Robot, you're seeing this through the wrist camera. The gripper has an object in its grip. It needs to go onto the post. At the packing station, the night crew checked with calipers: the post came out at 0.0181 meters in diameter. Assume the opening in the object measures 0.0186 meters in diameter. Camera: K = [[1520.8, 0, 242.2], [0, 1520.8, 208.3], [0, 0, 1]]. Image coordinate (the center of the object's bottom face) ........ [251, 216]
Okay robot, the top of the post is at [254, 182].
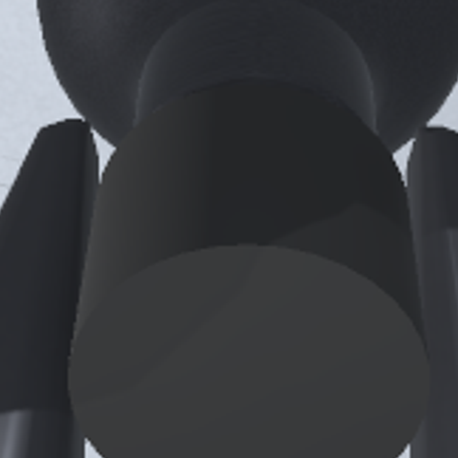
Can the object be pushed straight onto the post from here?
Yes. It's lined up and straight, so guide it straight on.
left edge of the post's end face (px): [128, 180]
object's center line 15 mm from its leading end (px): [249, 359]
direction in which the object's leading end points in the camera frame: [0.02, -0.58, 0.81]
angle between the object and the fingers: 37°
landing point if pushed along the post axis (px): [252, 182]
